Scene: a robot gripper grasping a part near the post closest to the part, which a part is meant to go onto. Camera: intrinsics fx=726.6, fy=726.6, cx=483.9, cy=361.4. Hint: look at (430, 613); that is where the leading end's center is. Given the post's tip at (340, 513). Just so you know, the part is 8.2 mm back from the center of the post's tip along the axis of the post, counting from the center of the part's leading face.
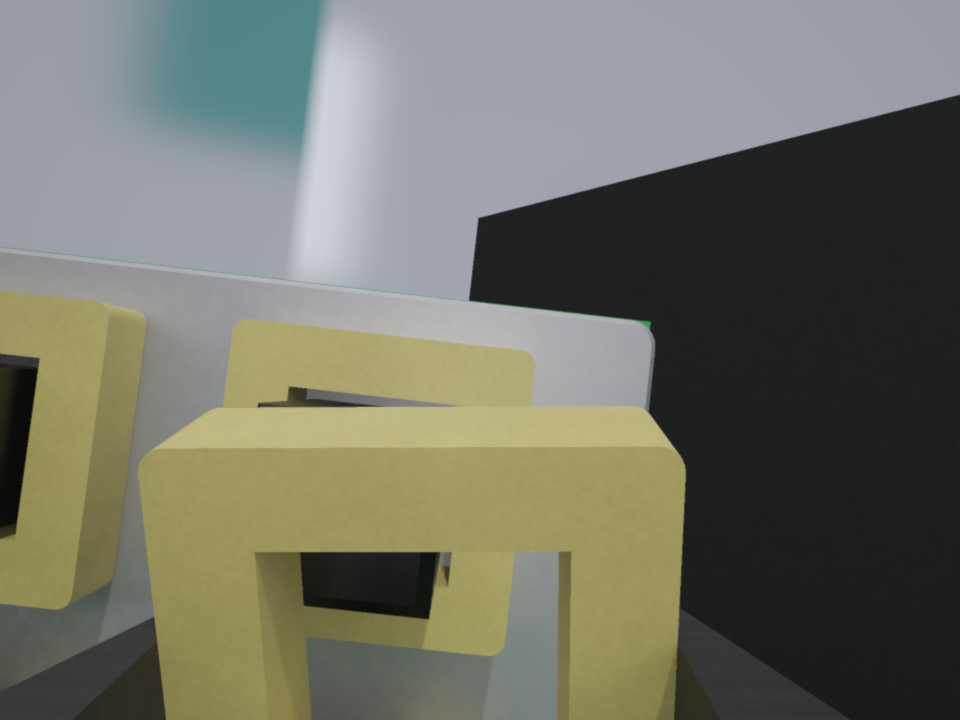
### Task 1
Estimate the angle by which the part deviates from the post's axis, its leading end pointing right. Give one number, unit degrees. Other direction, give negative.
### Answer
2
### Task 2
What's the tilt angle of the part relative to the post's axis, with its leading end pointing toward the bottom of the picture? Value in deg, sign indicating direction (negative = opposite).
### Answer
-14
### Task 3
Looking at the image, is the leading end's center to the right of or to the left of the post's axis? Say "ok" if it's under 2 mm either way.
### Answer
right
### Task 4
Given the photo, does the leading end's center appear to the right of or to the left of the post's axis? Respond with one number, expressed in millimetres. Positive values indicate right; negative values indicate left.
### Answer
11.6
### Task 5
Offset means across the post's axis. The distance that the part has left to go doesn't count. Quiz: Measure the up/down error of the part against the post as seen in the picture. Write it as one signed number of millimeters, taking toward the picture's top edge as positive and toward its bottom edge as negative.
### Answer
-9.9 mm
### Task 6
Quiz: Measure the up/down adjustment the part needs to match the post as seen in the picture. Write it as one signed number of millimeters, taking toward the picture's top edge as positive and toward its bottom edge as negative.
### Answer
+9.9 mm
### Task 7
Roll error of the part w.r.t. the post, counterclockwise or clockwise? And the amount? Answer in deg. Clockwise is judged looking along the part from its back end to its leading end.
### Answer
counterclockwise, 7°
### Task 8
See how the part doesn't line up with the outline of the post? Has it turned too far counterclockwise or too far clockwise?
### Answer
counterclockwise
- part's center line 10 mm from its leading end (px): (421, 668)
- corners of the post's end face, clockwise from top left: (267, 420), (433, 439), (414, 606), (246, 588)
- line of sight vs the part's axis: 31°
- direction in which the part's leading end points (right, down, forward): [0.02, -0.20, 0.98]
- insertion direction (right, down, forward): [-0.02, 0.04, 1.00]
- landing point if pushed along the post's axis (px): (434, 593)
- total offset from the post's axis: 15.2 mm
